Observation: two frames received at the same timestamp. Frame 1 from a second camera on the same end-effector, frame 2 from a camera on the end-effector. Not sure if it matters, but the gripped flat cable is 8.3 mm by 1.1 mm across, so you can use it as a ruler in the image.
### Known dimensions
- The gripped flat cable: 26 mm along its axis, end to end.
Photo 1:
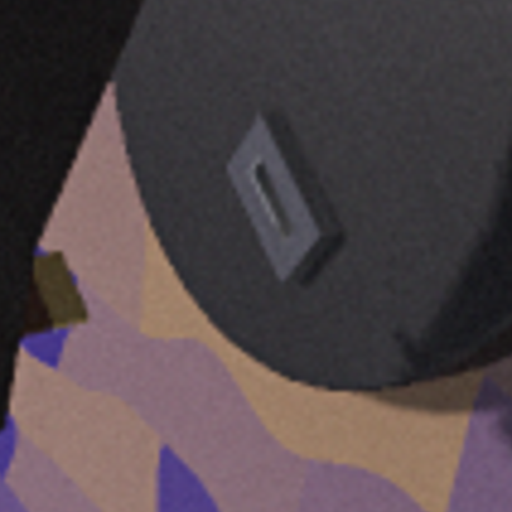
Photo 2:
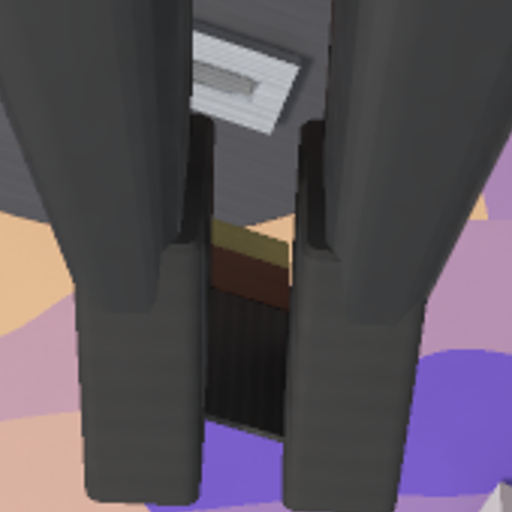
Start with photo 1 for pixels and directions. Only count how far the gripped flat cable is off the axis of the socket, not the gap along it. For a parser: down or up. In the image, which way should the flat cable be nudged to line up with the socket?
up
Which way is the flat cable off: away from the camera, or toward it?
toward
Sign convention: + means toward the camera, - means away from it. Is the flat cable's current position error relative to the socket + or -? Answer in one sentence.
The error is +.
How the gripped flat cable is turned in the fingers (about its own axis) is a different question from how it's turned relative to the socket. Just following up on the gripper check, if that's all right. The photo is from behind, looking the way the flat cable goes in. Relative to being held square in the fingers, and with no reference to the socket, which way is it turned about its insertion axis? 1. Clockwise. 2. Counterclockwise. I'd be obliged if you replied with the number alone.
1
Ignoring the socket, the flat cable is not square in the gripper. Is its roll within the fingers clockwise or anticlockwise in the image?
Clockwise
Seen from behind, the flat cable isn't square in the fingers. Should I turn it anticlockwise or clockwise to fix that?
anticlockwise
